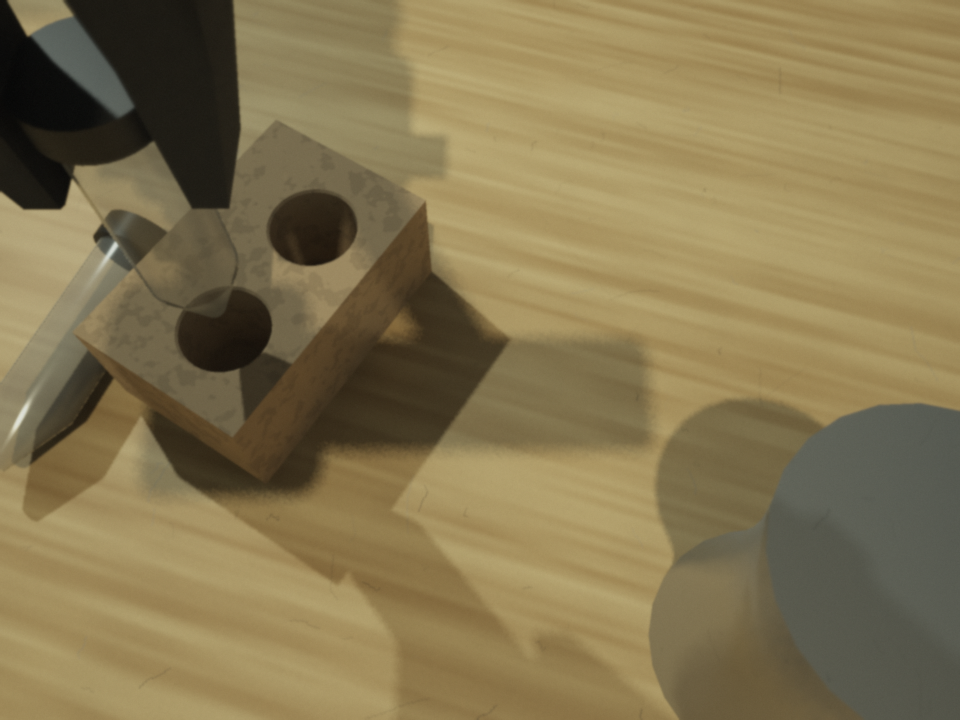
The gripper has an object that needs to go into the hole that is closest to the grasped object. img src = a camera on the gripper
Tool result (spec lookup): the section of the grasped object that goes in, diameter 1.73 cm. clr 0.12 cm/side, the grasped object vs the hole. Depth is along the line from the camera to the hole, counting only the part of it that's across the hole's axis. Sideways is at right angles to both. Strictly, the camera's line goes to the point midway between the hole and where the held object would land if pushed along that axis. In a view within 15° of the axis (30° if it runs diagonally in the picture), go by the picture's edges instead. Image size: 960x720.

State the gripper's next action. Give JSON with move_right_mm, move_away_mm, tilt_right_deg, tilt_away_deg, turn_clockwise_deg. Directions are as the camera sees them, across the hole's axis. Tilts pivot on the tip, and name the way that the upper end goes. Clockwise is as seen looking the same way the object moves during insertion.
{"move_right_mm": -0.4, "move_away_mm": 0.2, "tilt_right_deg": 0, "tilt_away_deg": 0, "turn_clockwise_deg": 0}
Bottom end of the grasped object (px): [215, 308]
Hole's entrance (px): [224, 328]
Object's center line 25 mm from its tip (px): [175, 238]
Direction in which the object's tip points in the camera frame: [0.00, 0.43, 0.90]
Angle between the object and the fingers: 0°
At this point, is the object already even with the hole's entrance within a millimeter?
No
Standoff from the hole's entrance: 0.89 cm
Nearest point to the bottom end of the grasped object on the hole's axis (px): [212, 308]
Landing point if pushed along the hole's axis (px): [226, 328]
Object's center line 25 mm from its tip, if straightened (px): [176, 238]
